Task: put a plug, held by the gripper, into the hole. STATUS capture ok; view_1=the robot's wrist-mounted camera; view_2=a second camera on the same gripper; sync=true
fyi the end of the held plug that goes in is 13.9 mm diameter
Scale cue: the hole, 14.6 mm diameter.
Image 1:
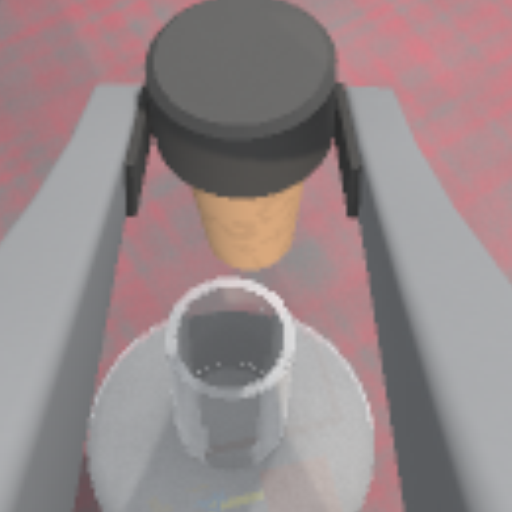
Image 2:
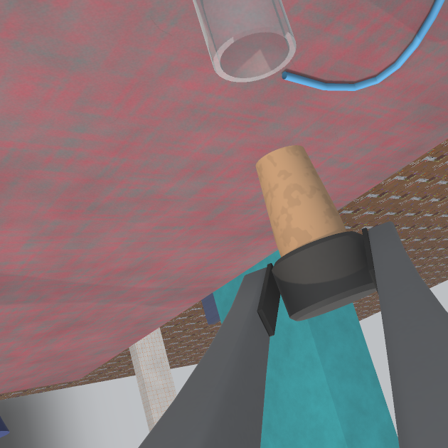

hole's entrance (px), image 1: (230, 336)
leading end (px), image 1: (250, 232)
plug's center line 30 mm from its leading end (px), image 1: (241, 71)
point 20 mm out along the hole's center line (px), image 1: (229, 272)
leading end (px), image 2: (280, 157)
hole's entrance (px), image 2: (255, 56)
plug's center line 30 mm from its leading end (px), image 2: (333, 294)
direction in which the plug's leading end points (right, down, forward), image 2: [-0.36, -0.92, 0.14]
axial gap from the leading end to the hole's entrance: 20.3 mm
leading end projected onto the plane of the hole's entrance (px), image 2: (252, 73)
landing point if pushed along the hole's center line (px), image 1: (248, 300)

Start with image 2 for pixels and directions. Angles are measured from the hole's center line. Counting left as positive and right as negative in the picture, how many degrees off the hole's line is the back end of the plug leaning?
-3.2°

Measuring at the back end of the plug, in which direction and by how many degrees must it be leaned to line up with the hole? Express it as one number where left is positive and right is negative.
+3.2°

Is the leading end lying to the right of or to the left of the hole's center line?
left

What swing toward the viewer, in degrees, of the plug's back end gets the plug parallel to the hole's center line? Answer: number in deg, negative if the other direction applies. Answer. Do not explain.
5.3

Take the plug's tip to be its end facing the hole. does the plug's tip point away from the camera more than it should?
no

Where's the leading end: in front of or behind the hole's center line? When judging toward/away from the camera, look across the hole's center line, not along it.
behind

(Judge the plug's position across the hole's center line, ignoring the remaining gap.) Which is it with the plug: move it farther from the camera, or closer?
Move it closer to the camera, 5.6 mm.
